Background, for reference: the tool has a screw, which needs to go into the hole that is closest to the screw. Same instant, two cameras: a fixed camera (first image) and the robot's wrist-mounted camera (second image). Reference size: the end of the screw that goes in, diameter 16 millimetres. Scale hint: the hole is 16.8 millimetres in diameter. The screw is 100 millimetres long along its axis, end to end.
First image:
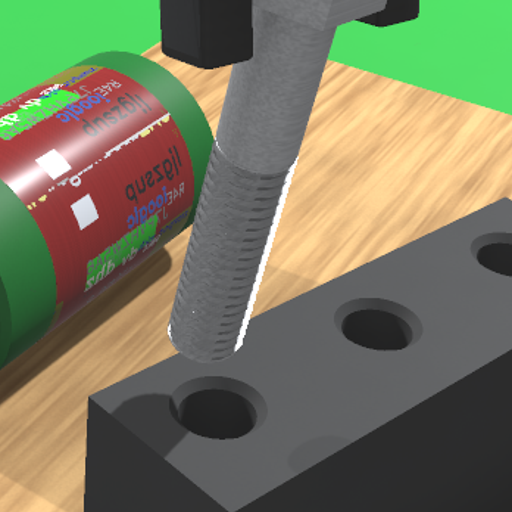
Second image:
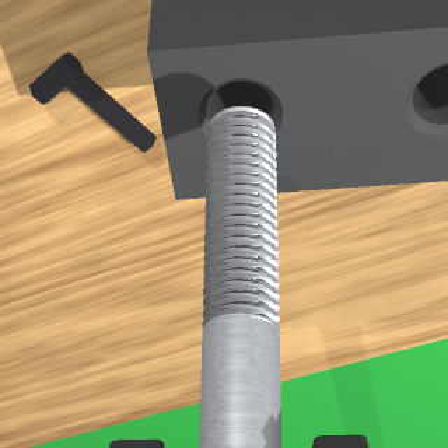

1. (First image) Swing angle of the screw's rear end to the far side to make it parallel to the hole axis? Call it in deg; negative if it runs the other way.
+9
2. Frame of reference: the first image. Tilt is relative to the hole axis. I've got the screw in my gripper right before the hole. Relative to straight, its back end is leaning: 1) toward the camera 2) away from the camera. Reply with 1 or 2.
1
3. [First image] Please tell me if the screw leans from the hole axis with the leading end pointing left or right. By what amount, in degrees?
7° left
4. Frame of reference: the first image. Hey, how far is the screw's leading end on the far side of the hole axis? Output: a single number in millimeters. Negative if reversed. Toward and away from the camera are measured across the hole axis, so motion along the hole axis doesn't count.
+5.2
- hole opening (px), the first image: (218, 406)
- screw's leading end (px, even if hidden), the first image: (204, 337)
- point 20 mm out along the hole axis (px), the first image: (226, 330)
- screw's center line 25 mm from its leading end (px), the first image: (227, 250)
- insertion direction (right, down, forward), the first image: [-0.09, 0.82, 0.57]
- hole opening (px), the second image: (240, 116)
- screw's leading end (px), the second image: (241, 128)
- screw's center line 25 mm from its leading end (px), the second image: (241, 221)
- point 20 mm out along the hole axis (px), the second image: (241, 170)
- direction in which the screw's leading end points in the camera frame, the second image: [0.00, -0.92, 0.40]
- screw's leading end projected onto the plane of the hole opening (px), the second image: (240, 91)
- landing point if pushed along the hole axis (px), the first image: (199, 389)
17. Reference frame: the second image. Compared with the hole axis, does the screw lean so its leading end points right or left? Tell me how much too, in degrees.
1° right
